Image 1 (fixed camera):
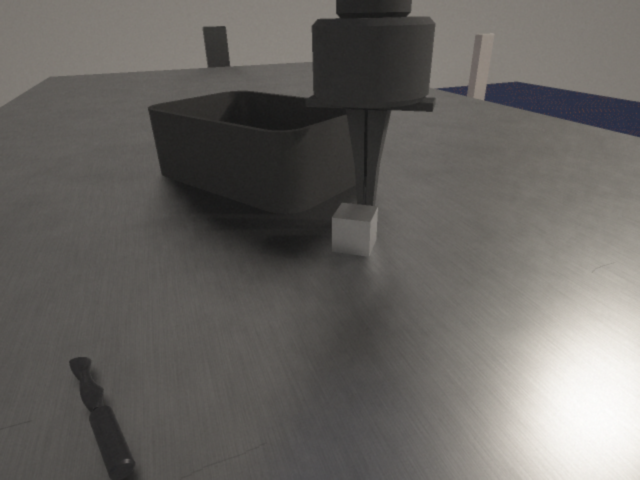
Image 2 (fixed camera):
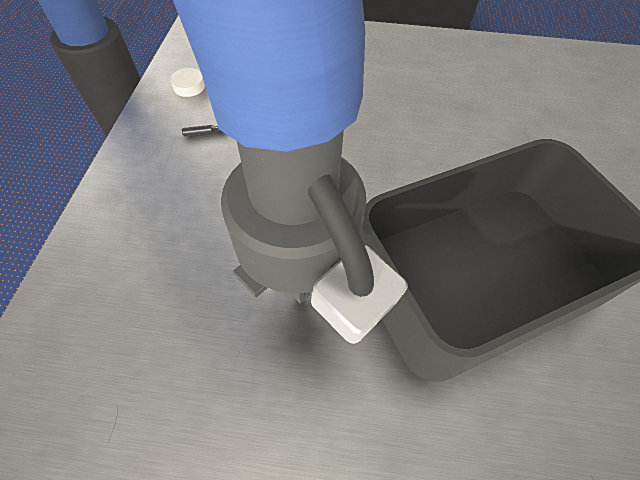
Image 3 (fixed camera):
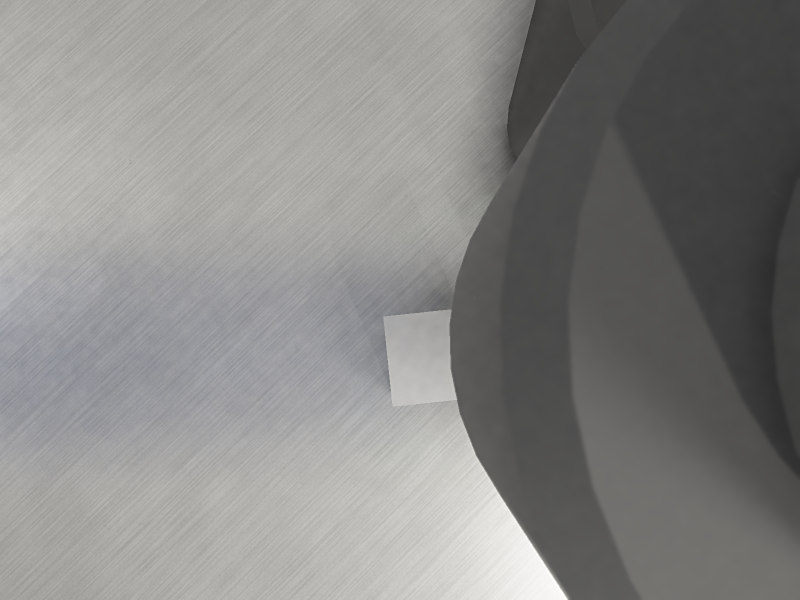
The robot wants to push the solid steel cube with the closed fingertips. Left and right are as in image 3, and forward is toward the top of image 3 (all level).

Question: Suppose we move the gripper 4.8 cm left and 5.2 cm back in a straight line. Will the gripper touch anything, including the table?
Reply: Yes.
